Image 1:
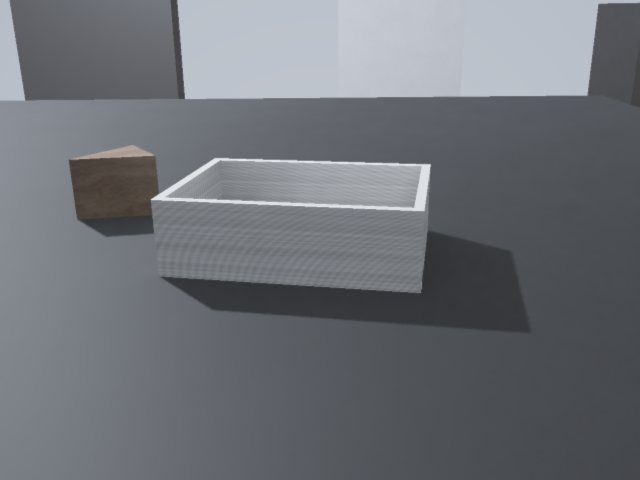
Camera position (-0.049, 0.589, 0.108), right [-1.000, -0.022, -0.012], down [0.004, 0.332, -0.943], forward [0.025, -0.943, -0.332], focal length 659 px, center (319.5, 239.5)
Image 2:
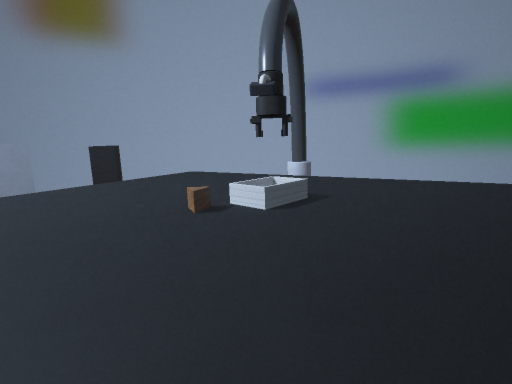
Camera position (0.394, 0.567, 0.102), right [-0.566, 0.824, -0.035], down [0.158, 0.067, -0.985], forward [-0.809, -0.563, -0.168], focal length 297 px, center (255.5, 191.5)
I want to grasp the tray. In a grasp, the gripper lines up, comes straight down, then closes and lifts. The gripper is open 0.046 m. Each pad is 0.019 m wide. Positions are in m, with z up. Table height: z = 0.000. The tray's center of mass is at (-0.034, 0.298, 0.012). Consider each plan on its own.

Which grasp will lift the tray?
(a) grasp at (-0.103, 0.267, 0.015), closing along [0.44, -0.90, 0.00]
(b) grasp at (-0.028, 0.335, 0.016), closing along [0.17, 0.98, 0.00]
(b)

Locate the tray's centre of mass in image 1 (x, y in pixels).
(304, 226)

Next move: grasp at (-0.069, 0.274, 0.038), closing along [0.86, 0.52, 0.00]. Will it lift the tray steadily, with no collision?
No

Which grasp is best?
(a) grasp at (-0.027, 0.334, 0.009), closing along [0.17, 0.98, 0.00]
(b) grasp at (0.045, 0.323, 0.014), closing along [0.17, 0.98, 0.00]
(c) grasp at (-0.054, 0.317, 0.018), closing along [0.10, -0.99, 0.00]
(a)

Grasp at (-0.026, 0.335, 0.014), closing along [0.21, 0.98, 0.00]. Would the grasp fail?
No.

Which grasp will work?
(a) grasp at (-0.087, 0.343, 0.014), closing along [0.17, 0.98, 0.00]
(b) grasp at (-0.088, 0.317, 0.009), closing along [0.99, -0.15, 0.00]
(b)
